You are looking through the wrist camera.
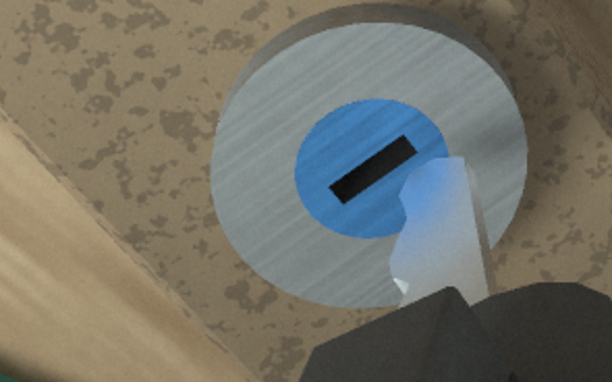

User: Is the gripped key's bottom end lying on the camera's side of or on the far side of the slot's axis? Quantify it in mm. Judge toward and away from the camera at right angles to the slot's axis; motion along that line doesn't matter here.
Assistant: 1 mm to the camera's side
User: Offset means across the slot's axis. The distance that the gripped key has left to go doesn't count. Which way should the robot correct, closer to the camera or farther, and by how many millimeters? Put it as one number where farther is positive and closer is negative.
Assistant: +1 mm
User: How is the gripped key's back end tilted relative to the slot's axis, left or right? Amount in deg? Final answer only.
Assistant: 0.8 degrees left
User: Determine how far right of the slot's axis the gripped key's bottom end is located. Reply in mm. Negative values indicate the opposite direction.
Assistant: 5
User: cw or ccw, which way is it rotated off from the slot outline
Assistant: cw
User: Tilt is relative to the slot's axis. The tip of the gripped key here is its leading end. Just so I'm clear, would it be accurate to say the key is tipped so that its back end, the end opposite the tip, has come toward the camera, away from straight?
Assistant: Yes
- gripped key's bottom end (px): (427, 174)
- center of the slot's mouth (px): (373, 169)
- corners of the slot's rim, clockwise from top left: (327, 186), (403, 133), (418, 152), (343, 204)
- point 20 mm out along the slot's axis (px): (379, 293)
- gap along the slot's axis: 4 mm
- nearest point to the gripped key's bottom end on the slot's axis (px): (374, 191)
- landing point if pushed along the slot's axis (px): (424, 153)
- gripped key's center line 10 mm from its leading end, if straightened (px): (436, 232)
